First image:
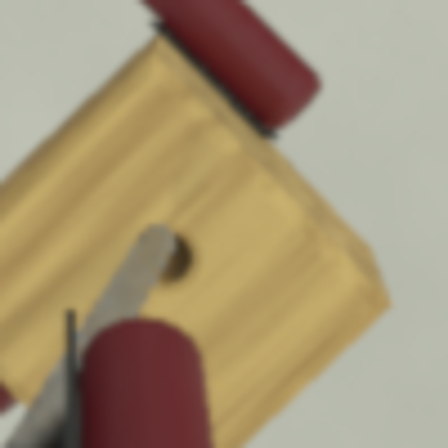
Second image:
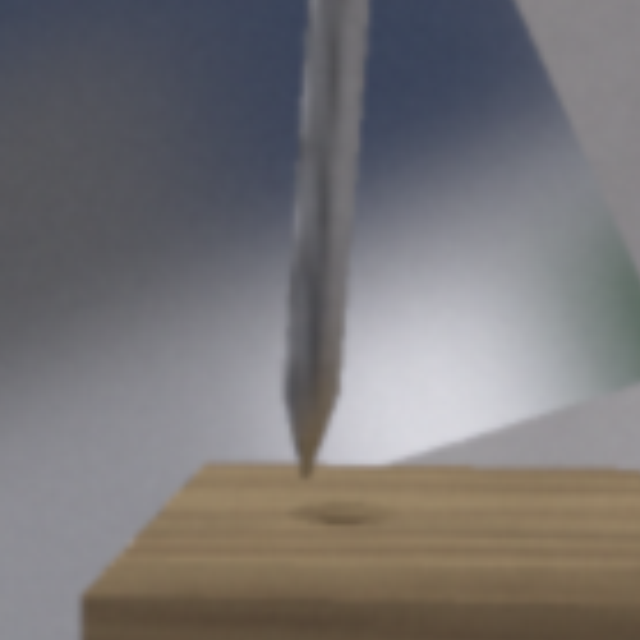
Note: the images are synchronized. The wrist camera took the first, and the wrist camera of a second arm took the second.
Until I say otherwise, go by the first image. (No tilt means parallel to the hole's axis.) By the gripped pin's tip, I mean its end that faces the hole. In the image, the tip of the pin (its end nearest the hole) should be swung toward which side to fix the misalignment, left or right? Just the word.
left
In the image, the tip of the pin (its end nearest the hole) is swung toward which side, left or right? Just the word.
right
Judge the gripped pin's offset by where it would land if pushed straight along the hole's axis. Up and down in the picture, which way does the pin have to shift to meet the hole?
Down
